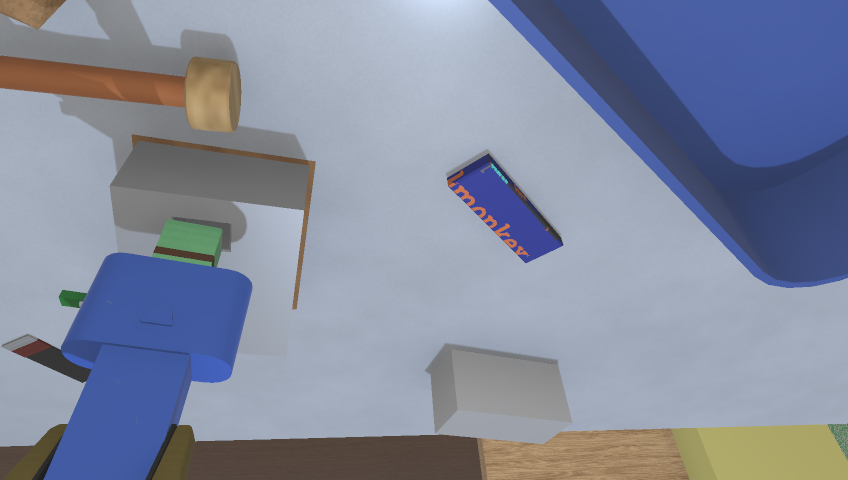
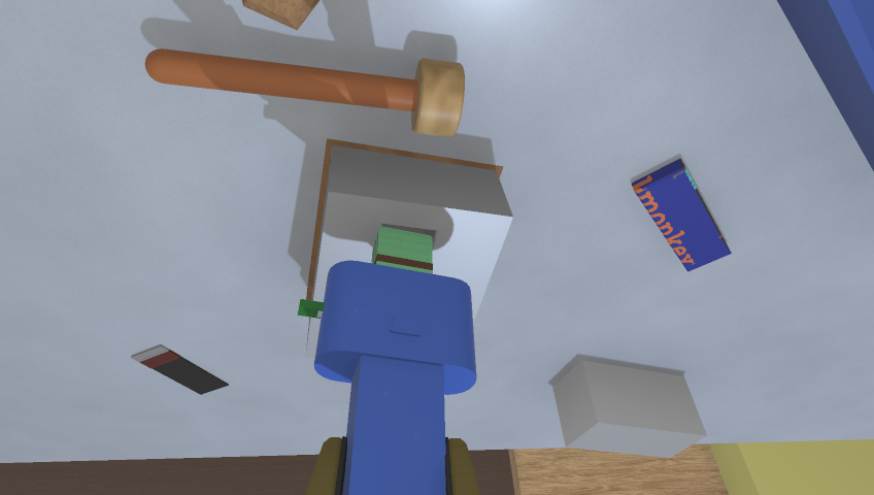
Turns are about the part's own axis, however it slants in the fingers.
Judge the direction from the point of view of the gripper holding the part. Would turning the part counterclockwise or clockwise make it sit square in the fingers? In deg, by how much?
12° counterclockwise
